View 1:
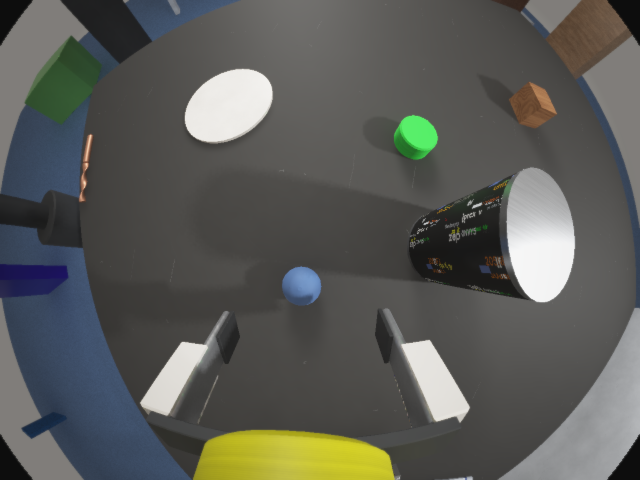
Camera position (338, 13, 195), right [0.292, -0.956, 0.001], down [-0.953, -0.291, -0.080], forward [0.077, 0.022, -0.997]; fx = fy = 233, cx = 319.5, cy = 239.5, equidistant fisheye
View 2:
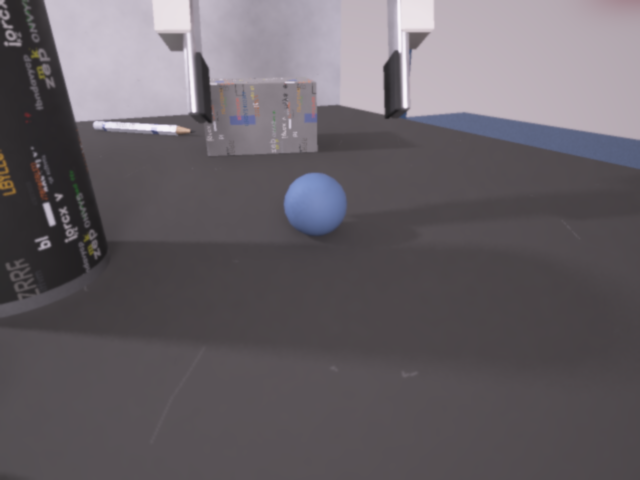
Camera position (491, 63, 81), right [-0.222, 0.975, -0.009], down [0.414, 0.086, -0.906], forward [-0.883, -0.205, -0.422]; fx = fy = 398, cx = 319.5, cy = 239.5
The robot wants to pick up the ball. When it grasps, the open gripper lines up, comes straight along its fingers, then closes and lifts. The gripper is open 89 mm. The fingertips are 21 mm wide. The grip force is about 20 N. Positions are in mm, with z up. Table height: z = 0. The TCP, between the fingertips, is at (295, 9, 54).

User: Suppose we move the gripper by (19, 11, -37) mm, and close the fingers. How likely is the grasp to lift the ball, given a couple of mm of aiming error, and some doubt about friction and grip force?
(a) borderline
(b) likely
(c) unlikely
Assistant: b

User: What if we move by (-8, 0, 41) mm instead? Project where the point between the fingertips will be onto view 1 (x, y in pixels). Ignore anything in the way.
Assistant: (295, 365)

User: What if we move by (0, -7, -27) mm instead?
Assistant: (316, 317)
